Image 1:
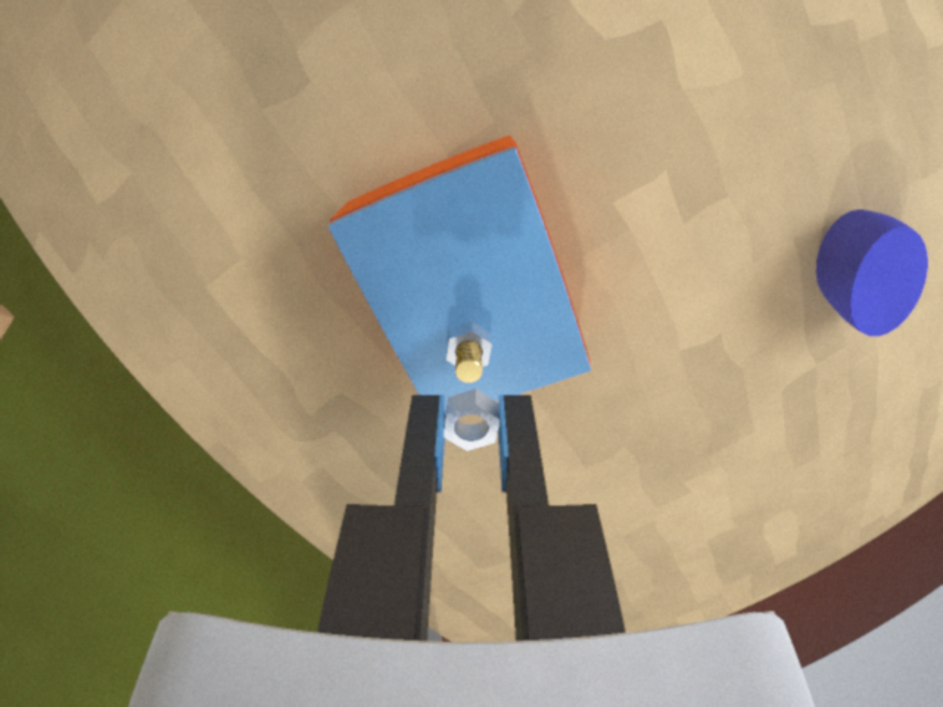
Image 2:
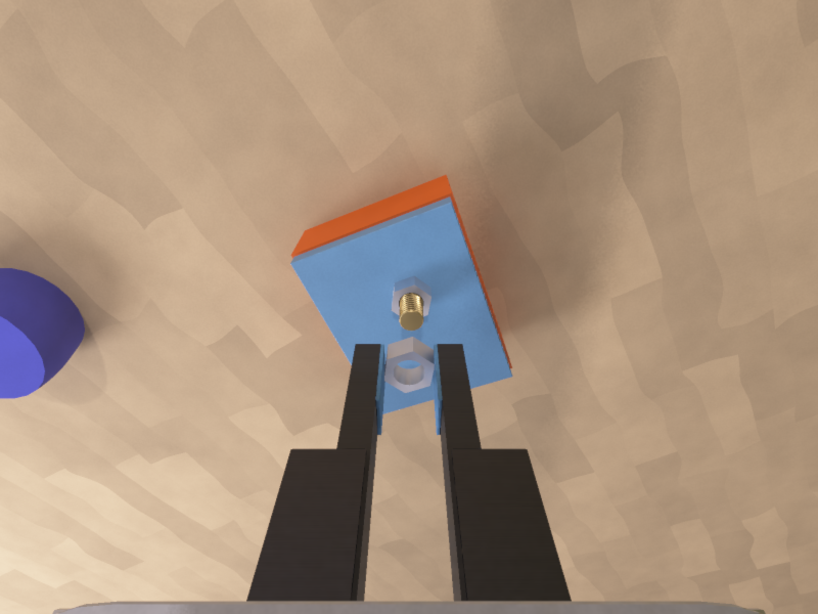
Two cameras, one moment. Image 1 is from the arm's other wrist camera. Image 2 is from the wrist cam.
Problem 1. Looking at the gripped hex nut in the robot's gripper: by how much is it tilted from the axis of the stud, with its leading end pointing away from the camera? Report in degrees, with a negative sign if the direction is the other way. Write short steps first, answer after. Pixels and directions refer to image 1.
If it were straight, the gripped hex nut would be seen about 38° from end-on
It's seen about 38° from end-on
Its tail end leans 38 - 38 = 0°
Answer: 0

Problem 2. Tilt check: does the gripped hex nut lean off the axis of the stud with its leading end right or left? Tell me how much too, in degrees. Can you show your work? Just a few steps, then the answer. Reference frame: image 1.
Leading end at [471, 411]
10 mm back along its center line: [471, 431]
If it were straight, that would be at [471, 431]
The difference has a component of 0.0 px right
At about 3.33 px/mm, that's 0.0 / 3.33 = 0.0 mm
Its tail end leans asin(0.0 / 10) = 0° that way
Answer: 0 degrees
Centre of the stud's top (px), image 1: [468, 372]
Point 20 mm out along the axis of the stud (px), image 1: [468, 406]
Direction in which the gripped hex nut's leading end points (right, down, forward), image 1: [0.00, -0.52, 0.85]
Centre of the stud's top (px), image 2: [411, 321]
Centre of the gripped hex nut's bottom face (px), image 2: [409, 357]
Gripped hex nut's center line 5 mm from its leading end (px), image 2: [409, 366]
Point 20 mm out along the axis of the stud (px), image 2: [411, 352]
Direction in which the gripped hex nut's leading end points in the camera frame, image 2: [0.00, -0.52, 0.85]
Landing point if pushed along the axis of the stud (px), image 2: [409, 321]
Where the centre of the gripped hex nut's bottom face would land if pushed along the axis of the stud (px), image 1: [471, 371]
